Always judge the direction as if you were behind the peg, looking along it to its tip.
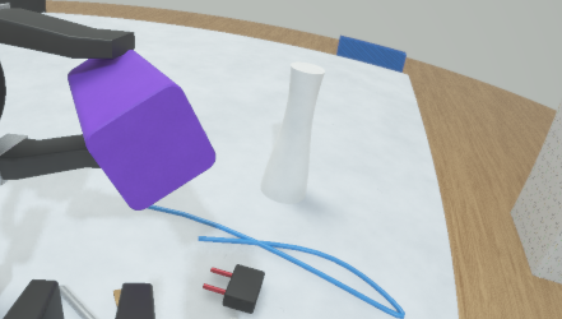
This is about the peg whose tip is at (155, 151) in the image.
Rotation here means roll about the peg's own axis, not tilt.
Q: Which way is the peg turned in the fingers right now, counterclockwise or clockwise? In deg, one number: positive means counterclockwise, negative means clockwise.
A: -26.3
